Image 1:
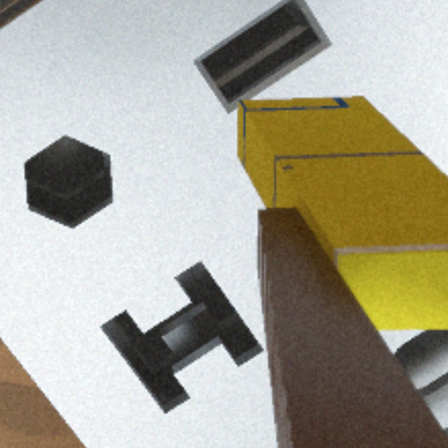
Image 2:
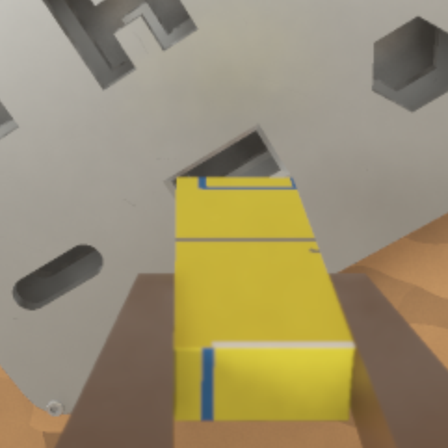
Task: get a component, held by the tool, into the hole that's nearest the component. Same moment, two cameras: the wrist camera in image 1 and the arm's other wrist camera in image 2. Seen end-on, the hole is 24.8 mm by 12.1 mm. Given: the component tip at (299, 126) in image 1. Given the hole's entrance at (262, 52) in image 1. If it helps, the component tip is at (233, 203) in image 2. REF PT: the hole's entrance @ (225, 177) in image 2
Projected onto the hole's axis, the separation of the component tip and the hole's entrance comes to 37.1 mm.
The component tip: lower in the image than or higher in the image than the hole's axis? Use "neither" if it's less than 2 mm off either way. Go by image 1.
lower
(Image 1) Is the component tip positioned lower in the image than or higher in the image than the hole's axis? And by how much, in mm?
lower, 7.0 mm
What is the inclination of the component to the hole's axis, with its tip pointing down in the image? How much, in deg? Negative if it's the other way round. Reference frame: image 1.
-1
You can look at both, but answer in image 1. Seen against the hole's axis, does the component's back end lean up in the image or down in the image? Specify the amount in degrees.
down, 1°
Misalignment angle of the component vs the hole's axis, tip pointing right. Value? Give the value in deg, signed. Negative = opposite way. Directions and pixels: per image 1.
2
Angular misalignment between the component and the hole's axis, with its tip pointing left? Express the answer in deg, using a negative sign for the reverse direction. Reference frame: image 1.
-2
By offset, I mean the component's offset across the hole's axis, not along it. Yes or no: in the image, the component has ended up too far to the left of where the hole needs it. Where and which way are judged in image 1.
Yes
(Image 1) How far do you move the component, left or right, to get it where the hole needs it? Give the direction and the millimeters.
0.9 mm right
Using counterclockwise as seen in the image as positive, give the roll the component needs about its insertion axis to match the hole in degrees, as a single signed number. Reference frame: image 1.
33
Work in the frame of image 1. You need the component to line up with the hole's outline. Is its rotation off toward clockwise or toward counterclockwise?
It's off toward clockwise.
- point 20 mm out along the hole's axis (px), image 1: (284, 71)
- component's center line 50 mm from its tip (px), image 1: (371, 218)
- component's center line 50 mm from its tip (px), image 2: (249, 303)
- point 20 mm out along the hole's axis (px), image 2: (226, 205)
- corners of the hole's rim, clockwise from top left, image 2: (170, 183), (256, 131), (281, 172), (196, 221)
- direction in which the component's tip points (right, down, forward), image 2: [0.00, -0.41, 0.91]
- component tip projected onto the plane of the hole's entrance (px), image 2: (231, 150)
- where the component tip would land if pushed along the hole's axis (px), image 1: (257, 83)
